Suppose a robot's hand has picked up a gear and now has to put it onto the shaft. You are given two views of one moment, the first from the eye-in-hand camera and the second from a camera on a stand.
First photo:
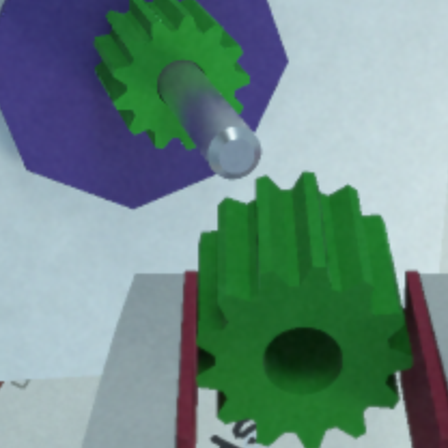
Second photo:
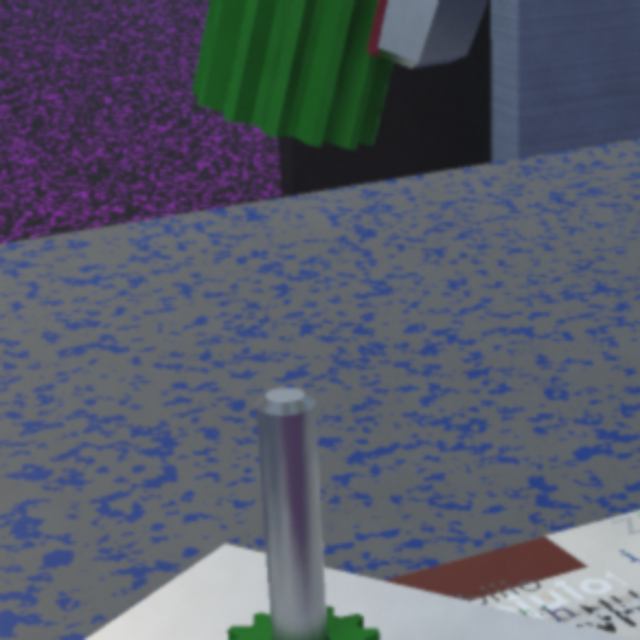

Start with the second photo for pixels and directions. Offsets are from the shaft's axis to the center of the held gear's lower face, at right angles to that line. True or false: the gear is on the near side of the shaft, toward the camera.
True
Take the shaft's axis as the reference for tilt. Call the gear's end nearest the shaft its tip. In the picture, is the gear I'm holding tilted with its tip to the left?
Yes
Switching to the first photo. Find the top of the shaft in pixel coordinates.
(236, 156)
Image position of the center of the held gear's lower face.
(294, 258)
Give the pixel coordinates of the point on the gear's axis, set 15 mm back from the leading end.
(299, 321)
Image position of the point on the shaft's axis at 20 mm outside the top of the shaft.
(270, 200)
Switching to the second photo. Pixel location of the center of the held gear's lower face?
(284, 116)
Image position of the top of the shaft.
(285, 394)
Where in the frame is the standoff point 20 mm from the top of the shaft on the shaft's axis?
(277, 262)
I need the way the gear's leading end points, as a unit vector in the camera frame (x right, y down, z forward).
[-0.29, 0.88, 0.38]
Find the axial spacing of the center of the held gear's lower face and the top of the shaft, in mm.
40.8 mm
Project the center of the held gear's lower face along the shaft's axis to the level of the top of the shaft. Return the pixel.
(300, 397)
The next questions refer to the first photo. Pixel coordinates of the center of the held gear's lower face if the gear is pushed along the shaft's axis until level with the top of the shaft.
(221, 158)
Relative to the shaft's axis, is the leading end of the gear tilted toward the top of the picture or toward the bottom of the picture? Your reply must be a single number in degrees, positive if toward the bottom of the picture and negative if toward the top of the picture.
-7.2
